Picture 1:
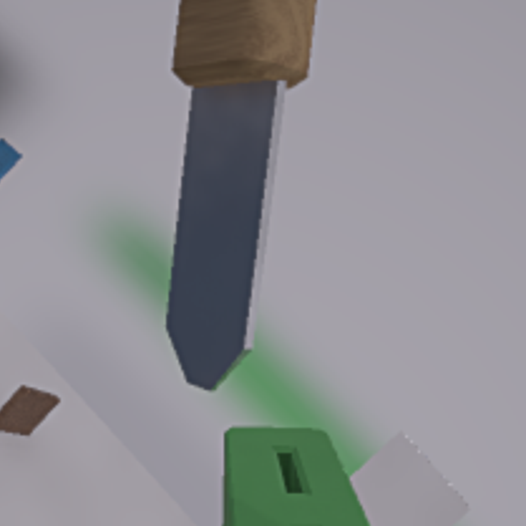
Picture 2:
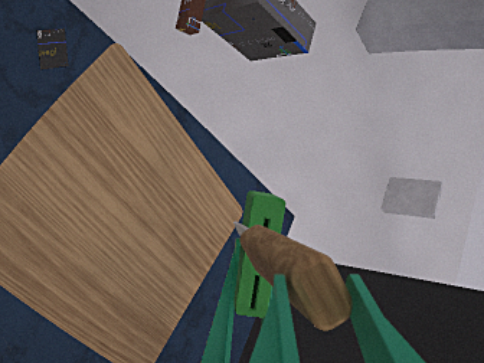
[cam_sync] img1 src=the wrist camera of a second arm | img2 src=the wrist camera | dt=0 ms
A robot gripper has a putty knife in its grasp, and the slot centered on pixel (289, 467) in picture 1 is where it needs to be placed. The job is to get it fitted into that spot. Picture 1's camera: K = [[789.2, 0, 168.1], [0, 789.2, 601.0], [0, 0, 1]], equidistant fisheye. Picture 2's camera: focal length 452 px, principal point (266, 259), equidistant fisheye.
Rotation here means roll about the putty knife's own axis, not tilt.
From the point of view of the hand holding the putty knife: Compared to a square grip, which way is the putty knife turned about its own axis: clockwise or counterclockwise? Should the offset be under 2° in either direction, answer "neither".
Counterclockwise
